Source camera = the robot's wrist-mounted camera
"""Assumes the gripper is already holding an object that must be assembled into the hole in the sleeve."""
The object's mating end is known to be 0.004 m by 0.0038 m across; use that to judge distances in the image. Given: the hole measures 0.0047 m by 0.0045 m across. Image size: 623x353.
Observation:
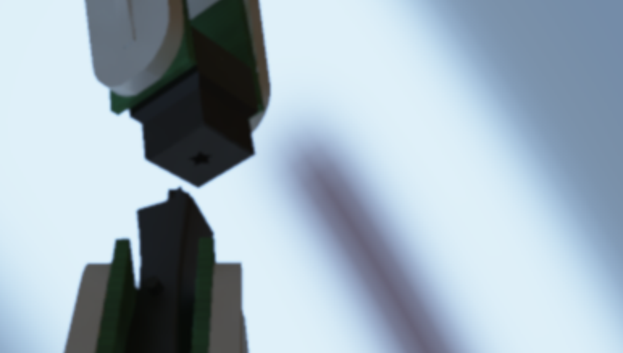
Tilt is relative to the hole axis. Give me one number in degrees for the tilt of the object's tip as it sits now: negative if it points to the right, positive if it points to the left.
-7.8°

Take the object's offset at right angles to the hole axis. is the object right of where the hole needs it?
no

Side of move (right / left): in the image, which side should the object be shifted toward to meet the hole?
Right

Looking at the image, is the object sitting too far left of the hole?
Yes

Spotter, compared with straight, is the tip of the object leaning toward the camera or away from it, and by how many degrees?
Away from the camera, 14.7°

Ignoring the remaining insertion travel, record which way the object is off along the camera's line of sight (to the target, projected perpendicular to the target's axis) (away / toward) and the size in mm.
Toward, 5.8 mm
